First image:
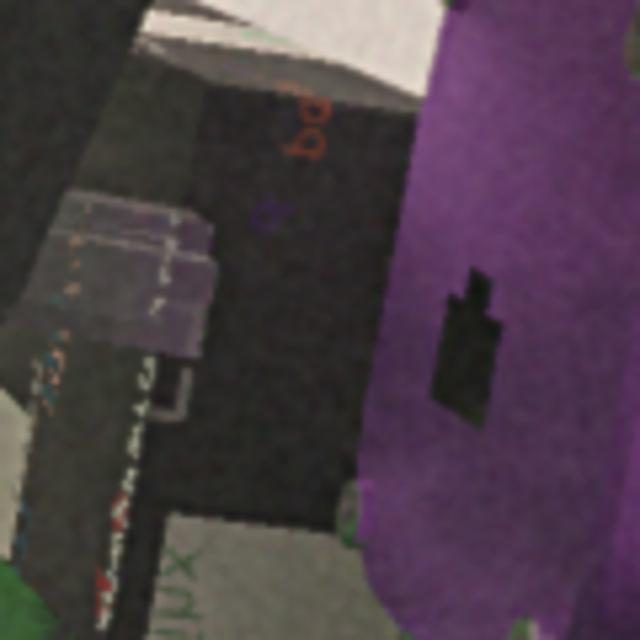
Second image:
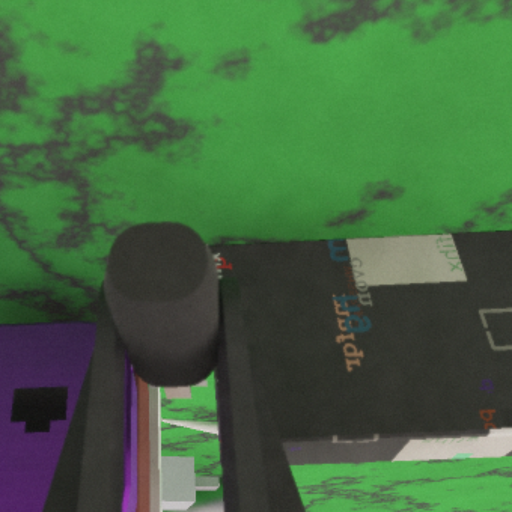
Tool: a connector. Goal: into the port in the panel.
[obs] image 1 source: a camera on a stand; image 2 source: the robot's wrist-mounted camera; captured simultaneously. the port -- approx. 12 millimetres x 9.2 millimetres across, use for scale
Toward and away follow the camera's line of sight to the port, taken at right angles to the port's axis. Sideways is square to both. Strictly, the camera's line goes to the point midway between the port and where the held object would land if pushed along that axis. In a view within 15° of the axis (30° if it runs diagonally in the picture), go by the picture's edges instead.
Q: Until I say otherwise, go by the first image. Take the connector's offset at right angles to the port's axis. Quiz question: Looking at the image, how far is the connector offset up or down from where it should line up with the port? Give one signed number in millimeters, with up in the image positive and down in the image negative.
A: +2 mm
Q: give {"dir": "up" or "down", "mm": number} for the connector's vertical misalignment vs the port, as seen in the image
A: {"dir": "up", "mm": 2}
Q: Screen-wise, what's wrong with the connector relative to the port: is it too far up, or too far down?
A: It's too far up on the screen.
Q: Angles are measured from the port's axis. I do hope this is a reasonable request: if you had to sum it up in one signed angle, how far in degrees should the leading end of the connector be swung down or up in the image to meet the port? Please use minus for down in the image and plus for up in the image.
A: +3°
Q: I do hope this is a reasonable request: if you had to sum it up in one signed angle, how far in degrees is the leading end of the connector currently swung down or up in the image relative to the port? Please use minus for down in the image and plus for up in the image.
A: -3°
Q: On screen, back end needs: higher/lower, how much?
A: Lower, 3°
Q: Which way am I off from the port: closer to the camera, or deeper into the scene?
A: Deeper into the scene.
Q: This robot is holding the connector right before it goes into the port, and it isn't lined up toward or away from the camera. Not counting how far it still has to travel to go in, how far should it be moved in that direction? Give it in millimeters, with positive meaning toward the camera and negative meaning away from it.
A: +31 mm
